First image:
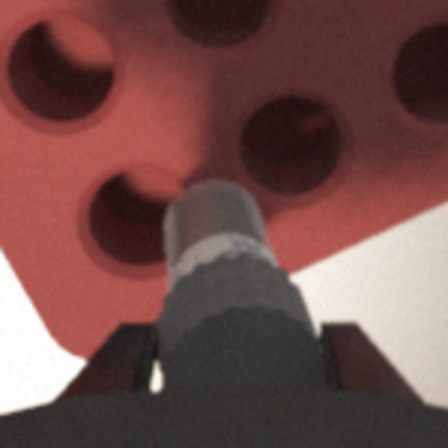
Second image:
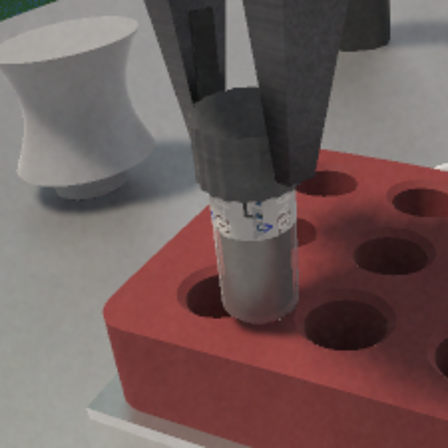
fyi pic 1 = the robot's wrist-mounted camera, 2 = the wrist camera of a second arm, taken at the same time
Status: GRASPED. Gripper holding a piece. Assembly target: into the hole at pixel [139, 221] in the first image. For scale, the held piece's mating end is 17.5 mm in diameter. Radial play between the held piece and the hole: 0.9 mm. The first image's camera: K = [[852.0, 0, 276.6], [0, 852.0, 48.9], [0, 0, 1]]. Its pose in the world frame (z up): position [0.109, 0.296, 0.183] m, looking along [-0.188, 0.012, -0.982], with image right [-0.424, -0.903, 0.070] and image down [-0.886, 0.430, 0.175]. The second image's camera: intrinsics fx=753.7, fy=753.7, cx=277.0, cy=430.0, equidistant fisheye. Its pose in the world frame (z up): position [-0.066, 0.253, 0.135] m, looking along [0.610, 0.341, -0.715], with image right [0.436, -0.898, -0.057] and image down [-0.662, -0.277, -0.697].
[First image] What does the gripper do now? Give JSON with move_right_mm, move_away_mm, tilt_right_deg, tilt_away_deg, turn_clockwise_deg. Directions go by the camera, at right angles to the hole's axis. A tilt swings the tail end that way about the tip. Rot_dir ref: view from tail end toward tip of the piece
{"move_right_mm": -13.4, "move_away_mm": 2.8, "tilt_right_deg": -5, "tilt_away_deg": -2, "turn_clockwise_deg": 0}
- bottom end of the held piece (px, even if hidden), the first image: [212, 222]
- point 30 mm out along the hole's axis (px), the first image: [121, 295]
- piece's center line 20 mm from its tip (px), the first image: [223, 275]
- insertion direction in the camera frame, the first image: [-0.07, -0.18, 0.98]
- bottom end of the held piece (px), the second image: [260, 299]
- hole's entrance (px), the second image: [224, 289]
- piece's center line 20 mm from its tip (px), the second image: [255, 229]
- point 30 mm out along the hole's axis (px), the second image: [211, 179]
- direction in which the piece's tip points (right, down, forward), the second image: [0.04, 0.62, 0.78]
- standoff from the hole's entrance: 3 mm
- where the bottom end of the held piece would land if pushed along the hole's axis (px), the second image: [261, 311]
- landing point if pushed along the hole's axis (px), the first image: [212, 215]
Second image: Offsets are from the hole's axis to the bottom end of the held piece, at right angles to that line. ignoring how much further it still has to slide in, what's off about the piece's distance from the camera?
it's too close
